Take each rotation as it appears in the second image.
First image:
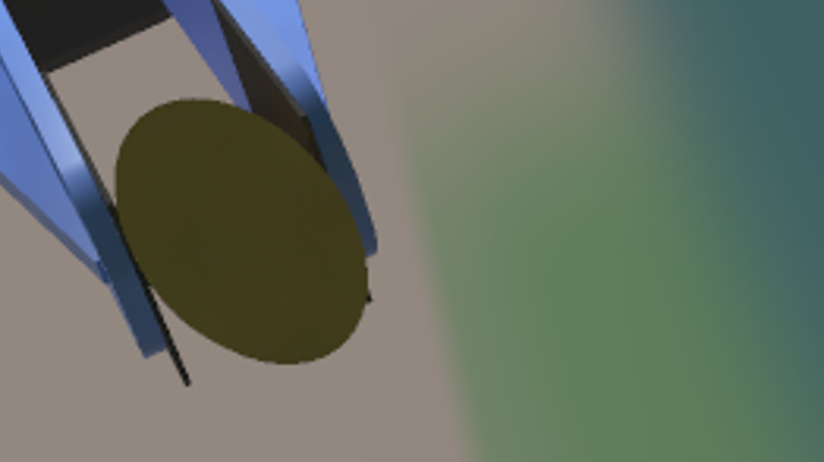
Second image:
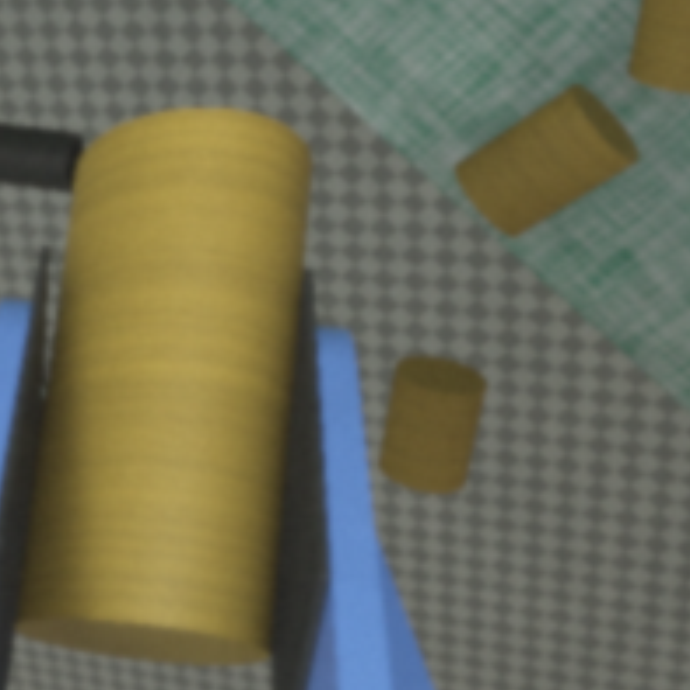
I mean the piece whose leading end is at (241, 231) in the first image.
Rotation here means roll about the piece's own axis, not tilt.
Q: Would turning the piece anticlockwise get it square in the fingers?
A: Yes
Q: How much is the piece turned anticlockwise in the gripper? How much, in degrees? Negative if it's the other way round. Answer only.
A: -17
